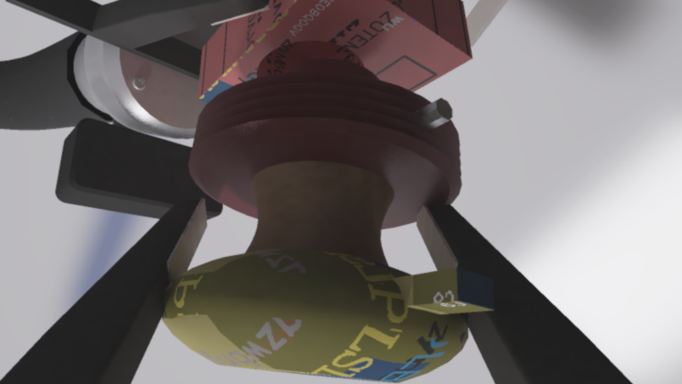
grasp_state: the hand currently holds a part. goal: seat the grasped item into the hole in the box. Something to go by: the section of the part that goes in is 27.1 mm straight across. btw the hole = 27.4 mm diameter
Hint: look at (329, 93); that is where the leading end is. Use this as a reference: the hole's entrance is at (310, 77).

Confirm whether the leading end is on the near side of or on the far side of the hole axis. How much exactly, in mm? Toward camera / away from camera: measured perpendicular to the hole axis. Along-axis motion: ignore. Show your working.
Leading end at (329, 93), hole at (310, 77)
Gap along the axis ≈ 7.0 mm
Pushed straight in, it lands at (329, 69)
Its miss has a component of 7.1 px to the near side
Scale that way ≈ 2.43 px/mm
Offset = 7.1 / 2.43 = 2.9 mm
Answer: near side, 2.9 mm

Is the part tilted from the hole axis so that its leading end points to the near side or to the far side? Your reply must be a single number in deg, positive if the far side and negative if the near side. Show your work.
If it were straight, the part would be seen about 57° from end-on
It's seen about 55° from end-on
Its rear end leans 57 - 55 = 2° to the near side, so its leading end points to the far side
Answer: 2

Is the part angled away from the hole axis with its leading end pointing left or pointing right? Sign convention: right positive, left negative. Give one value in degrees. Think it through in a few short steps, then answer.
Leading end at (329, 93)
50 mm back along its center line: (312, 304)
If it were straight, that would be at (335, 306)
The difference has a component of 23.3 px left
At about 5.02 px/mm, that's 23.3 / 5.02 = 4.6 mm
Its rear end leans asin(4.6 / 50) = 5° that way, so its leading end points right
Answer: 5
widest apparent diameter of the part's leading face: 107 px
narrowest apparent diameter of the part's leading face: 63 px
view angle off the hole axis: 55°
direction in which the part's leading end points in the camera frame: [0.09, -0.92, 0.39]
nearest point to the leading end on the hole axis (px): (311, 100)
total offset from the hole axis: 5.4 mm
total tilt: 6°
